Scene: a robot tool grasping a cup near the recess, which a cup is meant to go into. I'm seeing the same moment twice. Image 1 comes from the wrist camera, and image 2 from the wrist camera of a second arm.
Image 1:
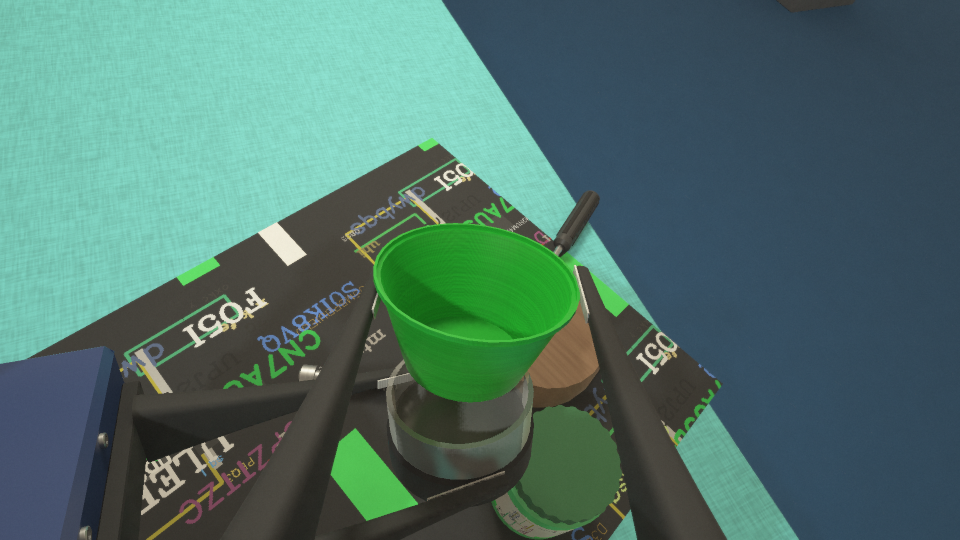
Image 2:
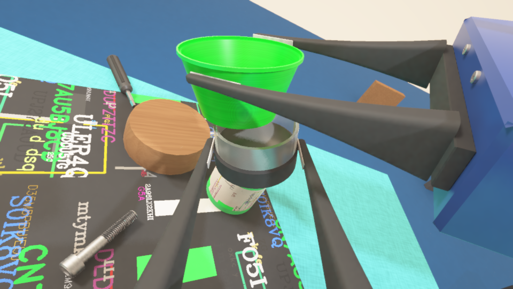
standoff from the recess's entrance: 4.0 mm
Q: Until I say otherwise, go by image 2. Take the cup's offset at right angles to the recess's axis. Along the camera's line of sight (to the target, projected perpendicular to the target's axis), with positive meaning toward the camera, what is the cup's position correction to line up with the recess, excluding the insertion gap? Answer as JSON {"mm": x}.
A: {"mm": 7.8}
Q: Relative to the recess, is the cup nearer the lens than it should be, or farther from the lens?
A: Farther
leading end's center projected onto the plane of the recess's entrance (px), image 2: (239, 115)
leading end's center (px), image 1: (464, 355)
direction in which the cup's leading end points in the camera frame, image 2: [-0.07, 0.84, 0.54]
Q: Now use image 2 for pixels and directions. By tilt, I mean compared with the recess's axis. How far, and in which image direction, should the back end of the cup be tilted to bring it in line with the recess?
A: 3.5° to the left
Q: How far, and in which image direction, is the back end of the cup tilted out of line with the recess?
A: 3.5° to the right
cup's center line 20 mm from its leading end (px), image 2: (240, 83)
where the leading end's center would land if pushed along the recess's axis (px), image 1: (464, 362)
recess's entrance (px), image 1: (460, 386)
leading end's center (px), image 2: (239, 111)
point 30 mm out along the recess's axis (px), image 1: (459, 328)
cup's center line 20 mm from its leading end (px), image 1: (470, 317)
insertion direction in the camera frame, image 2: [-0.01, 0.77, 0.63]
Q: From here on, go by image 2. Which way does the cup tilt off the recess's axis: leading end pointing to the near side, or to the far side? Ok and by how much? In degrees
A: near side, 6.3°
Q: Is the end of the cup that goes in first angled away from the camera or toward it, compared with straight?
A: toward
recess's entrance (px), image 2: (256, 122)
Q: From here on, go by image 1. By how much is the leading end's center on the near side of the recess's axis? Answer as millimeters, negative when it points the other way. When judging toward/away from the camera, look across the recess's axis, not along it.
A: -13.9
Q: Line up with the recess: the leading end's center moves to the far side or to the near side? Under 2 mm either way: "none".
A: near side
